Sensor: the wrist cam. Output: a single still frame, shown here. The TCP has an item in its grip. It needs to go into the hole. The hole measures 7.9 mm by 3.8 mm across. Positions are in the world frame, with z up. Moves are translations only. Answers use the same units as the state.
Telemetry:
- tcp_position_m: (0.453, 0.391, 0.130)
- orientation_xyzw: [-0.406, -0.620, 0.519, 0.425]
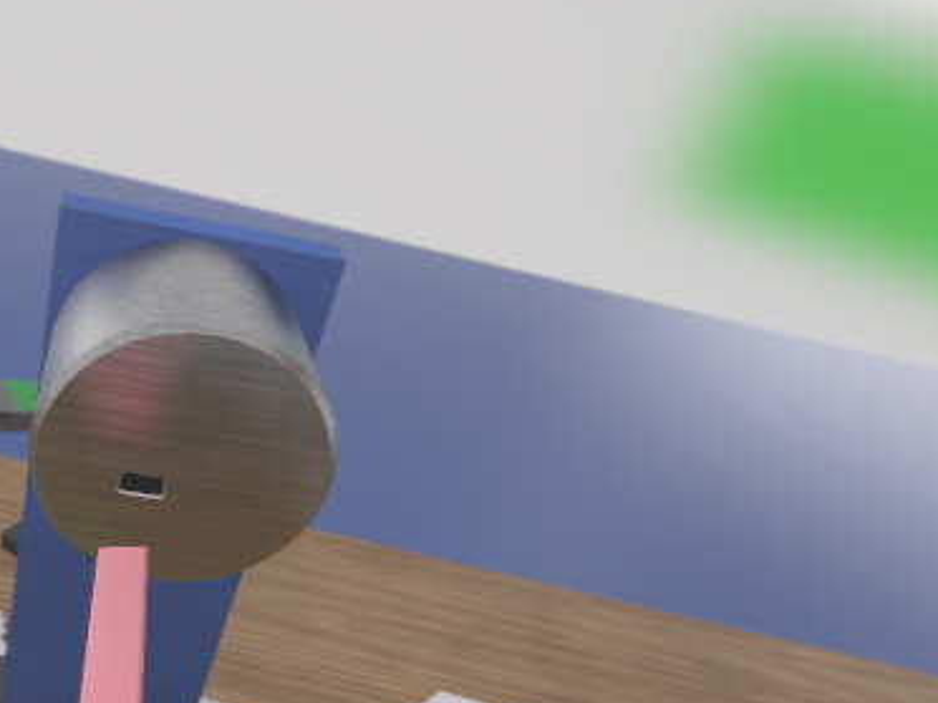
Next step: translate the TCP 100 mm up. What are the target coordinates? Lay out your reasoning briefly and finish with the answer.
Now at (0.453, 0.391, 0.130)
Move by (0.000, 0.000, 0.100)
x: 0.453 + 0.000 = 0.453
y: 0.391 + 0.000 = 0.391
z: 0.130 + 0.100 = 0.230
=> (0.453, 0.391, 0.230)
